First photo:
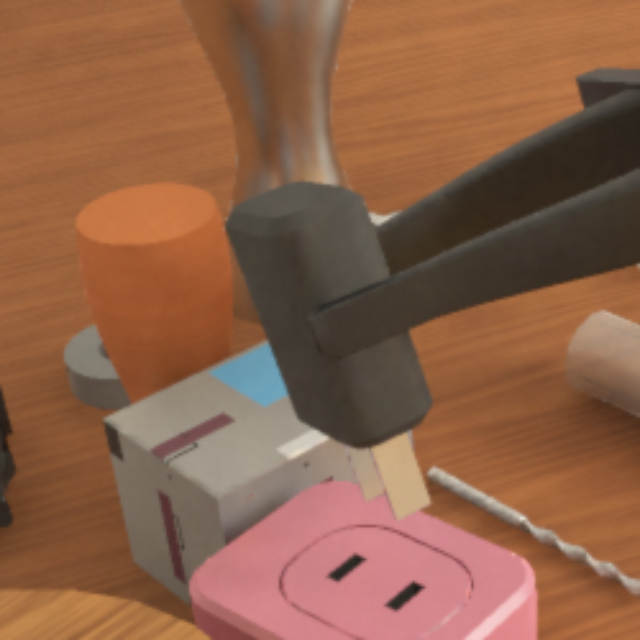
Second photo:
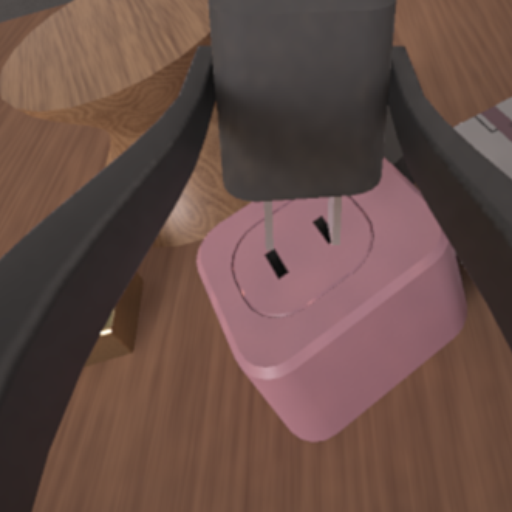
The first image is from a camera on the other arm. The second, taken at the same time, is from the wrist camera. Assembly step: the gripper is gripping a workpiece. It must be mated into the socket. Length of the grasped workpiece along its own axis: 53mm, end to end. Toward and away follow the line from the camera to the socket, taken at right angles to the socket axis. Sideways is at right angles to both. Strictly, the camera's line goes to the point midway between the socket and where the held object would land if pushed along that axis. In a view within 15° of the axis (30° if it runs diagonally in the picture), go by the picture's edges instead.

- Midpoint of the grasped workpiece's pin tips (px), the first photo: (397, 503)
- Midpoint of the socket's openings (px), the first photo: (375, 581)
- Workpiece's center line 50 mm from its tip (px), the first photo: (293, 216)
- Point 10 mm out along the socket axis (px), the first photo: (370, 533)
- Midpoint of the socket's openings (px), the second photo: (301, 246)
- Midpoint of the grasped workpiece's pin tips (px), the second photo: (301, 236)
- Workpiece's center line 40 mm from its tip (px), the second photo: (301, 54)
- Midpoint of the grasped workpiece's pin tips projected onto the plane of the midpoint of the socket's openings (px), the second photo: (317, 269)
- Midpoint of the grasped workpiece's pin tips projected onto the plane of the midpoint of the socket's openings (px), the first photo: (401, 558)

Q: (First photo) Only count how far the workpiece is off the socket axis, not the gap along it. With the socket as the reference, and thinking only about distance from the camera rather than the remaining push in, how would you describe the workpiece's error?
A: Further from the camera than the target

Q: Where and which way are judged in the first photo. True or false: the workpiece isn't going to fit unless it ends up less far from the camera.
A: True

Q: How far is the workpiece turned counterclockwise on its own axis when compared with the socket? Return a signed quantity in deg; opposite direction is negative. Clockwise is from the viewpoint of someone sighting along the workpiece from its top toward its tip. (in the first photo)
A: -22.2

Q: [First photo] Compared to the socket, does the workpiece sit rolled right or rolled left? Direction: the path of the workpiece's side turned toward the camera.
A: Left

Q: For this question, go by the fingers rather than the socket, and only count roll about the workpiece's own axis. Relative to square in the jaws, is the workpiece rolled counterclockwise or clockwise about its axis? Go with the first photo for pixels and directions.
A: Counterclockwise

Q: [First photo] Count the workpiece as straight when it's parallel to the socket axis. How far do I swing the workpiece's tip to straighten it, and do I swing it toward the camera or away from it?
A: 13.6°, away from the camera

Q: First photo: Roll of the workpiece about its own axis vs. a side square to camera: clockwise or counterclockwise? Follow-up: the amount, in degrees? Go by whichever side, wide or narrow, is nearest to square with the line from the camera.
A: Counterclockwise, 17.5°

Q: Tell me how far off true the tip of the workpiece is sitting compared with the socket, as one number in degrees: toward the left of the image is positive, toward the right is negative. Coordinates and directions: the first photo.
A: -13.5°

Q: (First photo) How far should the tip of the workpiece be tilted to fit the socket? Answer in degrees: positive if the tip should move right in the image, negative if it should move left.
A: -13.5°

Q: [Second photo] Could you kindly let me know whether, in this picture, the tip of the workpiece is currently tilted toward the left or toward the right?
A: The tip is tilted toward the left.

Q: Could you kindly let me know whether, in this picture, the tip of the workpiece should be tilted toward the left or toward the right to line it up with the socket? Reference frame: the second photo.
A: The tip should be tilted toward the right.
